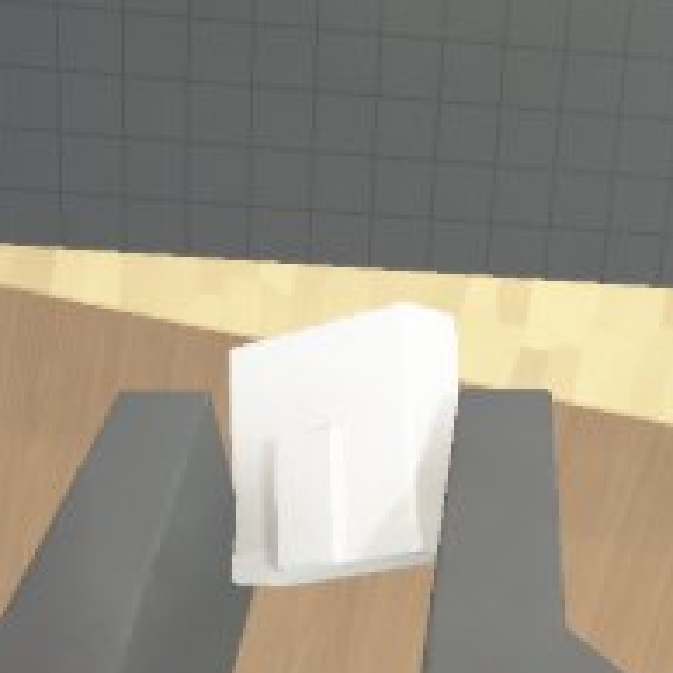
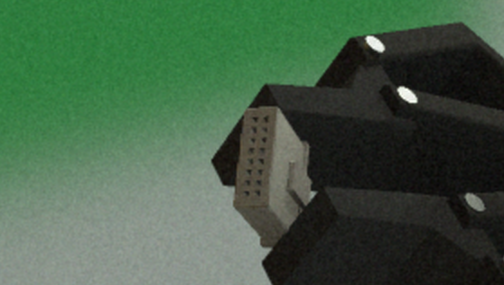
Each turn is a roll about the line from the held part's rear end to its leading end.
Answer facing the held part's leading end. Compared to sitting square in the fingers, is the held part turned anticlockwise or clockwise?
clockwise

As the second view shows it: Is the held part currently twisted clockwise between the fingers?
yes
